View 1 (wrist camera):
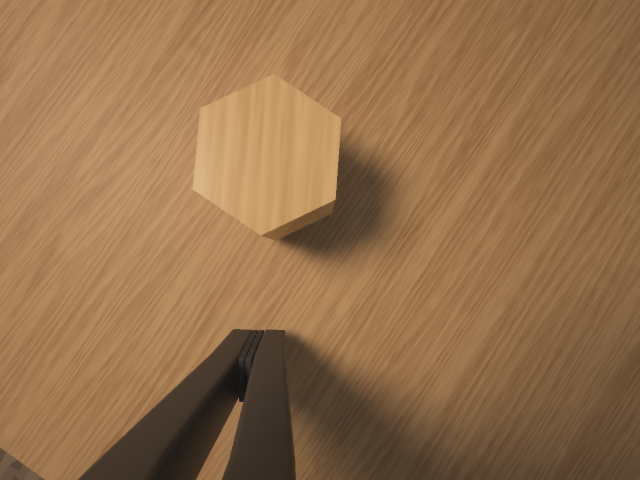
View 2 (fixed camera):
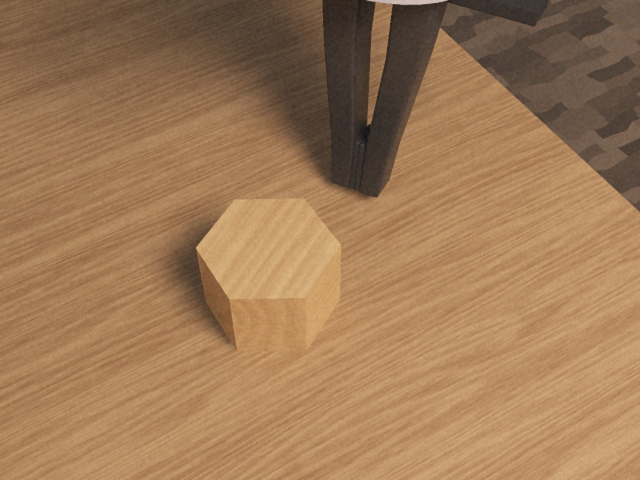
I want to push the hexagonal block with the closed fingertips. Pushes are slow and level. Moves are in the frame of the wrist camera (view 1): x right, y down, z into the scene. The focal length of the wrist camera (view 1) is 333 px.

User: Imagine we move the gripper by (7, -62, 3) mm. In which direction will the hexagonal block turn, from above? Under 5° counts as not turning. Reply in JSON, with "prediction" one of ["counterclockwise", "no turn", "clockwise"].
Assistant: {"prediction": "no turn"}

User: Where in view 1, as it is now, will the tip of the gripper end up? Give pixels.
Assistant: (275, 200)

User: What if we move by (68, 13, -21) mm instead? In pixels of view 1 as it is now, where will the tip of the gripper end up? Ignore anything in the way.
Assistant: (438, 403)

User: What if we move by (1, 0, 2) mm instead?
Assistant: (261, 346)
